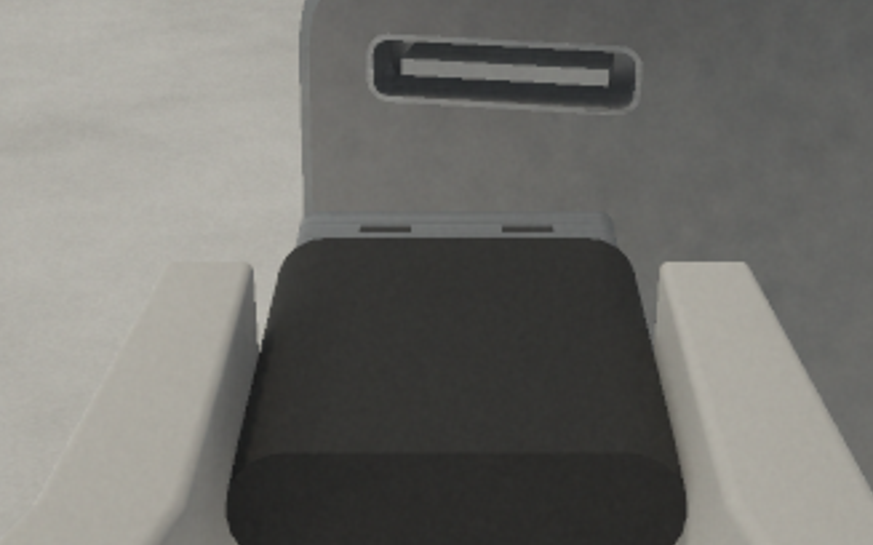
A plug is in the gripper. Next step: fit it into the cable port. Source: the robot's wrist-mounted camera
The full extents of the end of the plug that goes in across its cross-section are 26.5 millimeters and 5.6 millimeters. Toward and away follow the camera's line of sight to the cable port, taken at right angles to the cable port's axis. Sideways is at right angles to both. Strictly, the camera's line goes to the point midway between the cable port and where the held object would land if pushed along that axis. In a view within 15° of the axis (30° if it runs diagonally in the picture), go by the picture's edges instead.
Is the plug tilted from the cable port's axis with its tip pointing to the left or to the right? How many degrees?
left, 10°
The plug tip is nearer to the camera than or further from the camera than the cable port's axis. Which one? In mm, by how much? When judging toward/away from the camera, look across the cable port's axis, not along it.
further, 6 mm
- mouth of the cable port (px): [502, 74]
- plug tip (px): [456, 239]
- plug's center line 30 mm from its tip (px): [456, 428]
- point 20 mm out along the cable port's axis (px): [471, 132]
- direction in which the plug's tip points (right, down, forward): [0.00, -0.44, 0.90]
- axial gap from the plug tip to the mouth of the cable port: 29 mm
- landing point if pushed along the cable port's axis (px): [503, 137]
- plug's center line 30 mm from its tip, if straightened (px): [381, 400]
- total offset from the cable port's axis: 7 mm
